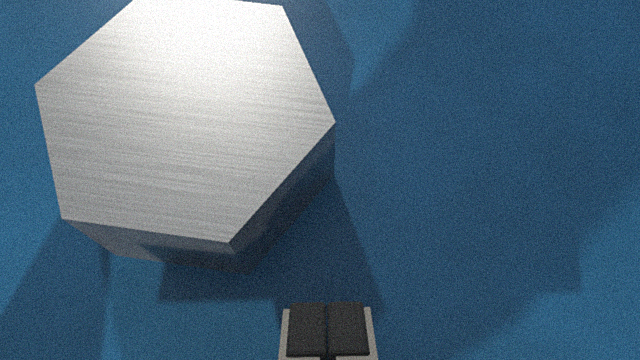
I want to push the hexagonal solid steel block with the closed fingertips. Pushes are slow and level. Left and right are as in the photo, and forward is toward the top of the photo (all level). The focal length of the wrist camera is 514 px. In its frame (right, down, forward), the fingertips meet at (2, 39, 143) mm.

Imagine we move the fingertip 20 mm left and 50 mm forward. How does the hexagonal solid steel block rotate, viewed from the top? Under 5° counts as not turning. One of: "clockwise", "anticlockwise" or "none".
anticlockwise

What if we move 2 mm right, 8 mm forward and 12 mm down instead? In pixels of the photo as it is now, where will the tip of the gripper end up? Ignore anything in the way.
(335, 296)

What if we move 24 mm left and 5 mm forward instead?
(241, 299)
